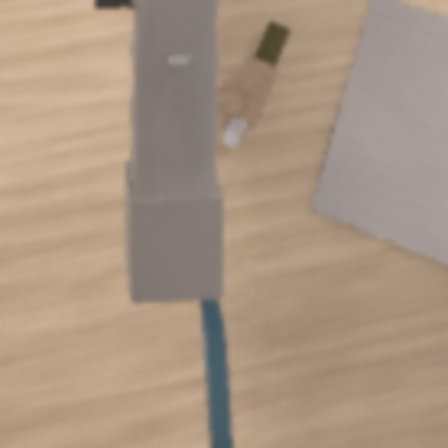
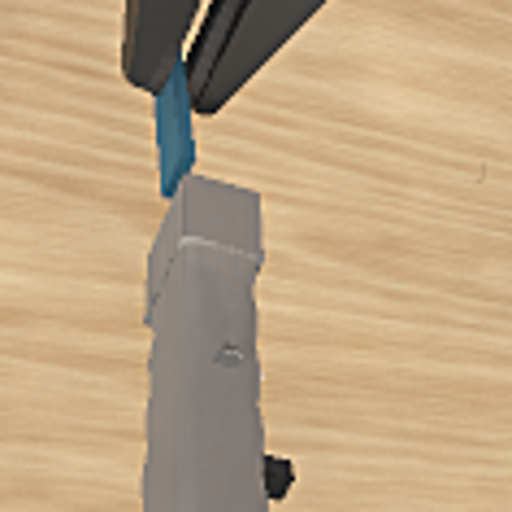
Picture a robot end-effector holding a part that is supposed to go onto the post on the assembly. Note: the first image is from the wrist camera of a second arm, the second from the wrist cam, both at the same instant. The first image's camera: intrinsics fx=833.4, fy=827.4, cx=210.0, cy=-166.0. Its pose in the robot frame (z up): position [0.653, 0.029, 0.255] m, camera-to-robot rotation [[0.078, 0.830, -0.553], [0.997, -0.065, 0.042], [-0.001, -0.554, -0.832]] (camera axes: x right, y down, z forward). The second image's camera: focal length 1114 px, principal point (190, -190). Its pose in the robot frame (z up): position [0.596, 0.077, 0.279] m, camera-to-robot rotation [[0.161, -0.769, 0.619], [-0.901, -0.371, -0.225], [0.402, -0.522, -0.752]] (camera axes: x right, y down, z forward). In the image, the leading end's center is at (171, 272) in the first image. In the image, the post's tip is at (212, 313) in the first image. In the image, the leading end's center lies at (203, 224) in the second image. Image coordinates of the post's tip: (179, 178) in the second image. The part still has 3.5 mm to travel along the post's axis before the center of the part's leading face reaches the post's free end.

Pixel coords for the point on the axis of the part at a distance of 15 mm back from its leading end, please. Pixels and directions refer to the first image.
(172, 136)
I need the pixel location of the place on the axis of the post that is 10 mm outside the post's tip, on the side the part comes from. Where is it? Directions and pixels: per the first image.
(206, 222)
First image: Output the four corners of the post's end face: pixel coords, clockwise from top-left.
(199, 298), (217, 295), (225, 330), (206, 333)
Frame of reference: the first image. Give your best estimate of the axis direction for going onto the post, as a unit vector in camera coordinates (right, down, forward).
[0.07, 1.00, -0.01]
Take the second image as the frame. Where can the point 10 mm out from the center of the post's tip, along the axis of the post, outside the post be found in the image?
(185, 235)
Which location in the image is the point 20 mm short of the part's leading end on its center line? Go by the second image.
(202, 363)
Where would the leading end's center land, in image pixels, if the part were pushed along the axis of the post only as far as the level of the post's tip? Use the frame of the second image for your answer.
(200, 204)
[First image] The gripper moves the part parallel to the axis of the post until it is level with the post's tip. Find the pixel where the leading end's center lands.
(173, 303)
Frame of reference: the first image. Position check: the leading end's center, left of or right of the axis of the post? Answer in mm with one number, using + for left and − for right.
4
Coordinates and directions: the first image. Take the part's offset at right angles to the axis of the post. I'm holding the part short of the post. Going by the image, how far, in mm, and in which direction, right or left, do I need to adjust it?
4 mm, right
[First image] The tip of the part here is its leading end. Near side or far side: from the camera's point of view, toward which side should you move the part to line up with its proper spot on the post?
Near side
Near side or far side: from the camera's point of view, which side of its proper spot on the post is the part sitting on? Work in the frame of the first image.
Far side
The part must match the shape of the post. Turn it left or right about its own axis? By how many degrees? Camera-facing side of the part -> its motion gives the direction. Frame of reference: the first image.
2° left
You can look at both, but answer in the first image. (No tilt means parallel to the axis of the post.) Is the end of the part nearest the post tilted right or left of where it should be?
left
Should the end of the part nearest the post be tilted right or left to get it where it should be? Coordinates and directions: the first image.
right
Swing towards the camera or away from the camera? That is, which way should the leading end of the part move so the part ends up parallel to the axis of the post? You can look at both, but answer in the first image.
away
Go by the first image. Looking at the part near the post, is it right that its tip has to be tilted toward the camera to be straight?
No
